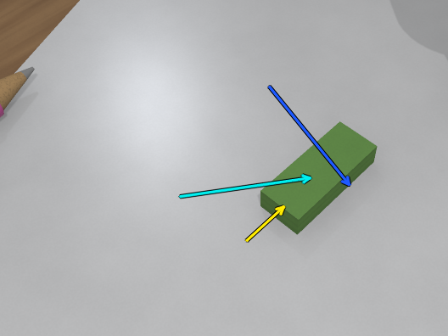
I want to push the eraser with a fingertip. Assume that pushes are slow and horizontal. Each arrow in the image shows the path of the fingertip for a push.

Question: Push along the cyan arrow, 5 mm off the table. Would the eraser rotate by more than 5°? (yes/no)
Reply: yes
